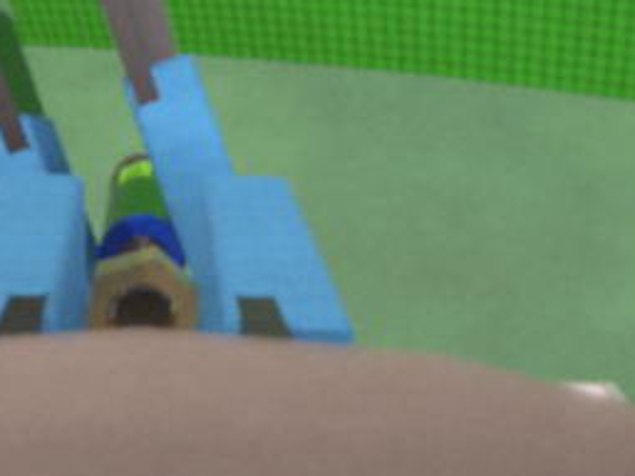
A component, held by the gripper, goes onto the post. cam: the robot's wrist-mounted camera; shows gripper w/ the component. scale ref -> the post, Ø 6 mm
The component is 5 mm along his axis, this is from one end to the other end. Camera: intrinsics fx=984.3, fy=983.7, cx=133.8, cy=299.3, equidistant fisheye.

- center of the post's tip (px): (142, 315)
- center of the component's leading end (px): (141, 301)
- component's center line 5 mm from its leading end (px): (141, 317)
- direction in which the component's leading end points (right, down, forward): [0.01, -0.29, 0.96]
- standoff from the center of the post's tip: 2.2 mm
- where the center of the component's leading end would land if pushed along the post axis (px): (141, 294)
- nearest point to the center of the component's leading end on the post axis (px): (142, 323)
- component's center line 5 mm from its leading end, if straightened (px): (141, 317)
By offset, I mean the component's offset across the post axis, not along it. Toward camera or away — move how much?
2.1 mm away from the camera.
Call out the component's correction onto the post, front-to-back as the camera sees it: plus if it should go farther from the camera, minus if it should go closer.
+2.1 mm
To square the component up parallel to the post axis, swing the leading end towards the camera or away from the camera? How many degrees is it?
0°
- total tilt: 0°
